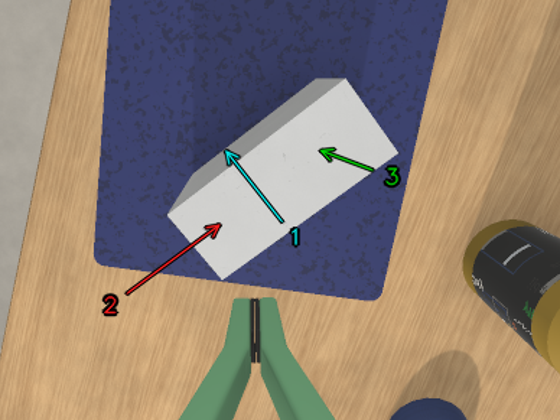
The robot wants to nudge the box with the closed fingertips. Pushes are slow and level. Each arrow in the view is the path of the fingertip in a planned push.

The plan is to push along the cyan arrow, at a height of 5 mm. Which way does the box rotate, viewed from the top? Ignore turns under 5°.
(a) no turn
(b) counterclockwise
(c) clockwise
c
